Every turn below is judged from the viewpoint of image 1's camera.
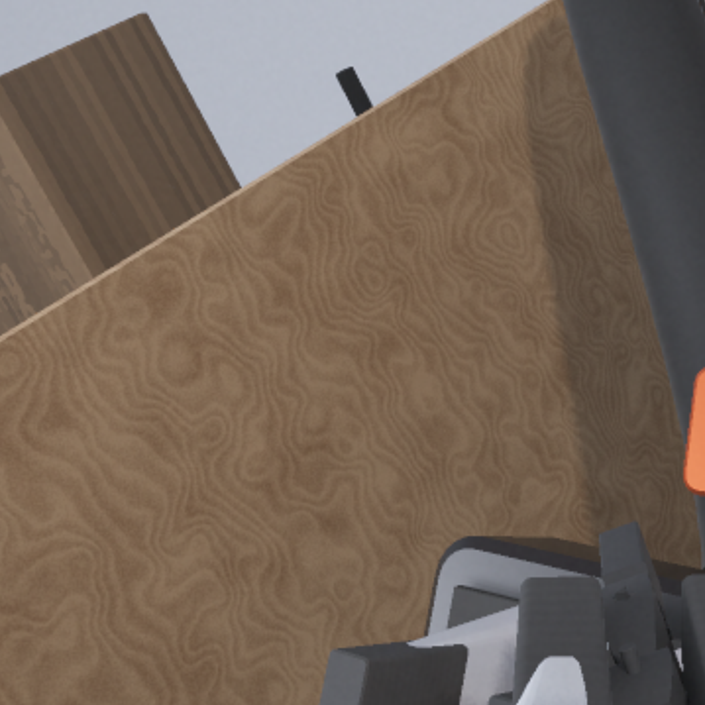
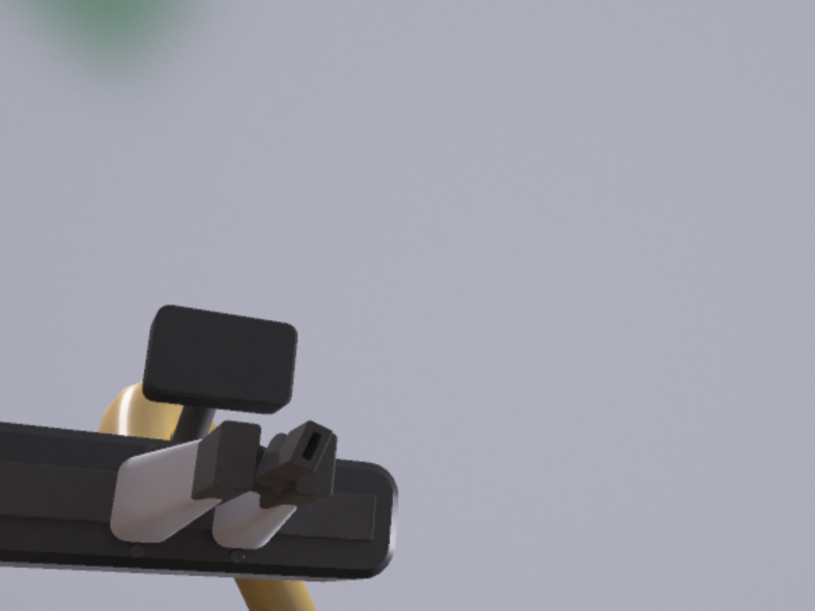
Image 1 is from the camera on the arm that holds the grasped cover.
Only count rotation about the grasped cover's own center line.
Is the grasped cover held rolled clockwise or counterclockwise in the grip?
counterclockwise
